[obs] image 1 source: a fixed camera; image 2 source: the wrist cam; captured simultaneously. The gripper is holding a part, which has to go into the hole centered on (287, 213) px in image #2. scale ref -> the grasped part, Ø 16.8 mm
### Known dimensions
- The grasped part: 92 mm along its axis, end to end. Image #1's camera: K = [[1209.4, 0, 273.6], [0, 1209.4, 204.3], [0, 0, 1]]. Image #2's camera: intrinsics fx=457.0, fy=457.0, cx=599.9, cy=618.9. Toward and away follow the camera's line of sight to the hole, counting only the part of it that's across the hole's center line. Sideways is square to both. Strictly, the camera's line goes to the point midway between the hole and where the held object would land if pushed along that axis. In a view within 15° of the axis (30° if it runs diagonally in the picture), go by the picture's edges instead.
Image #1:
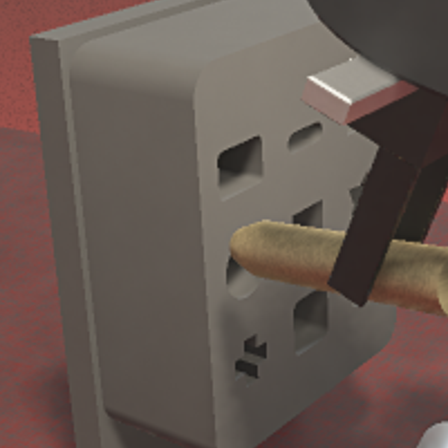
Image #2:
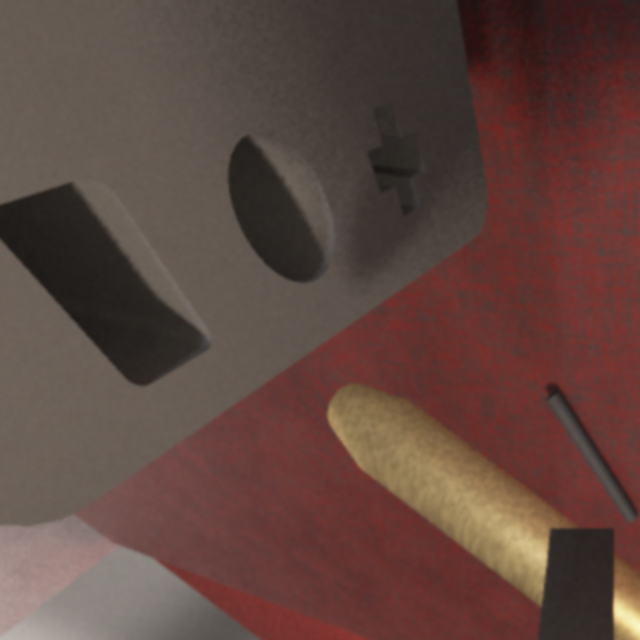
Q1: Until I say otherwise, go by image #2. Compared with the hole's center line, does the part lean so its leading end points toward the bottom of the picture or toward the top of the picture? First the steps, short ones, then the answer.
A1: Leading end at (352, 409)
50 mm back along its center line: (545, 555)
If it were straight, that would be at (576, 471)
The difference has a component of 88.3 px toward the bottom of the picture
At about 5.29 px/mm, that's 88.3 / 5.29 = 16.7 mm
Its tail end leans asin(16.7 / 50) = 20° that way, so its leading end points toward the top of the picture
Final answer: up
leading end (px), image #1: (244, 245)
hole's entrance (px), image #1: (246, 267)
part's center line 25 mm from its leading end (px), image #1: (294, 254)
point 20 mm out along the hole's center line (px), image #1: (295, 280)
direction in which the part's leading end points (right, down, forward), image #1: [-0.59, -0.08, 0.80]
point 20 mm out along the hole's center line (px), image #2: (372, 227)
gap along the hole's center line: 18.7 mm
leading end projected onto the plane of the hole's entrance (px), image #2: (281, 389)
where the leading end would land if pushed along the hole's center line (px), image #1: (196, 233)
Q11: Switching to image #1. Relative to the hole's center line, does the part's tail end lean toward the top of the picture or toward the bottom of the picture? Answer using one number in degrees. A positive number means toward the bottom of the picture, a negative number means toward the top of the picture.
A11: -2
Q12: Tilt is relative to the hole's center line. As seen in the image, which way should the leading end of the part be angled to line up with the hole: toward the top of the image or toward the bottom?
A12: top
